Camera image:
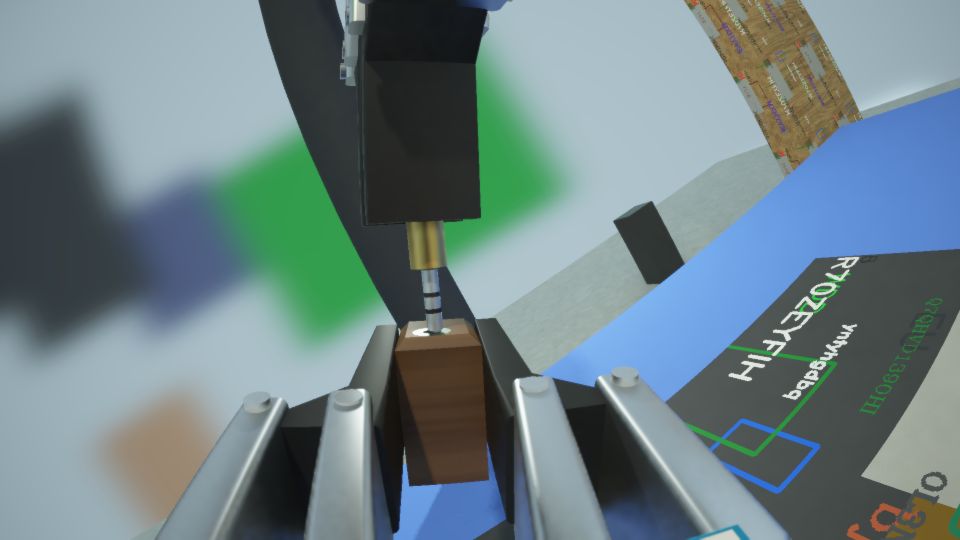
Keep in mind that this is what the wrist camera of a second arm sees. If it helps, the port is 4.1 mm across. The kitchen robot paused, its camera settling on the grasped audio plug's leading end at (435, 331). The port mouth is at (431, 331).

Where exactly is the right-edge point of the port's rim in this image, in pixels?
(441, 331)
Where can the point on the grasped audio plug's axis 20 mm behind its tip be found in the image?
(426, 239)
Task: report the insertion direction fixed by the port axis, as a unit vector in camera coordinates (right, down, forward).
[0.05, 1.00, 0.08]
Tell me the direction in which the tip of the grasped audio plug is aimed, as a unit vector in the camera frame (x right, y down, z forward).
[0.09, 0.99, 0.09]
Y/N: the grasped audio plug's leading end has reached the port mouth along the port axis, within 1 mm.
Yes
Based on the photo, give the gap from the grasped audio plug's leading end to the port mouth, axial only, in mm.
0.2 mm
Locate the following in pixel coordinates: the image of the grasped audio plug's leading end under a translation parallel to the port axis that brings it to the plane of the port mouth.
(435, 332)
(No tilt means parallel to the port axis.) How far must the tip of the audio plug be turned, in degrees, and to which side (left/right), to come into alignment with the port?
2 degrees, left
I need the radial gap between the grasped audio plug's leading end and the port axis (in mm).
1.1 mm
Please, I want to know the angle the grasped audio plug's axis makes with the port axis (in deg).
2°
